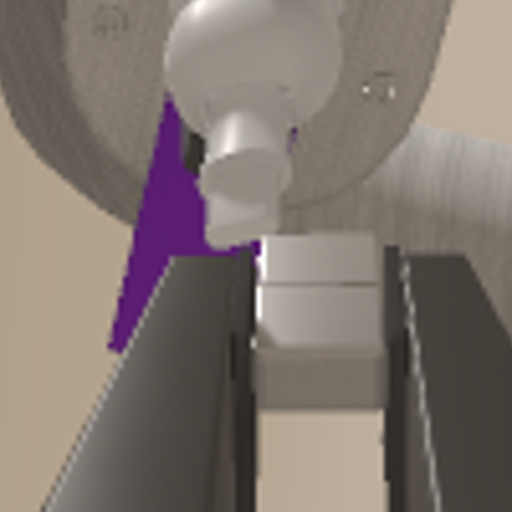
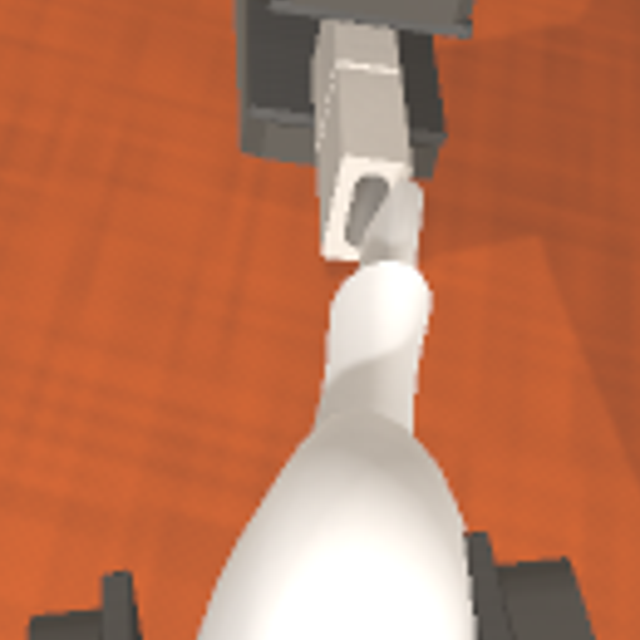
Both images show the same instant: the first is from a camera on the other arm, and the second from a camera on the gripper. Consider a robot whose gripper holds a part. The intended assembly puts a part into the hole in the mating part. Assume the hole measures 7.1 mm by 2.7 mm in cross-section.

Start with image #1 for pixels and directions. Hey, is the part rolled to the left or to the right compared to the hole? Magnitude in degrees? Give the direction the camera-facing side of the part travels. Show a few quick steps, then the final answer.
Across its tip, its midline runs from [205, 241] to [278, 224]
Matched to the hole, that would run from [204, 233] to [279, 233]
So it's rolled about 15° to the left
Final answer: 15° left

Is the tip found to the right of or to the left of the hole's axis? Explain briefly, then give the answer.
Tip at [241, 233], hole at [319, 263]
Gap along the axis ≈ 8.0 mm
Pushed straight in, it lands at [238, 267]
Its miss has a component of 79.8 px to the left
Scale that way ≈ 11.84 px/mm
Offset = 79.8 / 11.84 = 6.7 mm
Final answer: Left

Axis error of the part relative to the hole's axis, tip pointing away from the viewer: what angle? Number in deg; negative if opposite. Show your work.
Tip at [241, 233]
30 mm back along its center line: [251, 81]
If it were straight, that would be at [251, 127]
The difference has a component of 47.3 px toward the viewer
At about 9.47 px/mm, that's 47.3 / 9.47 = 5.0 mm
Its tail end leans asin(5.0 / 30) = 10° that way, so its tip points away from the viewer
Final answer: 10

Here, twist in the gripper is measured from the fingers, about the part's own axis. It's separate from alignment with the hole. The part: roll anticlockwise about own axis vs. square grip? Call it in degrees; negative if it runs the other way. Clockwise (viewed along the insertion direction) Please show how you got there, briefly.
Across its tip, its midline runs from [205, 241] to [278, 224]
Square in the fingers, that would run from [205, 225] to [278, 241]
So it's rolled about 30° clockwise
Final answer: -30

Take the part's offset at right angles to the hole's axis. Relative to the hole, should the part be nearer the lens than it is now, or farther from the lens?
Nearer
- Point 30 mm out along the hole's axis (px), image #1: [318, 150]
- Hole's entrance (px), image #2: [366, 211]
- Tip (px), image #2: [393, 214]
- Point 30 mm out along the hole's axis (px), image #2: [395, 546]
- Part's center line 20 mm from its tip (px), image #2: [362, 428]
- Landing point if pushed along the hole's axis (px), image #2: [386, 140]
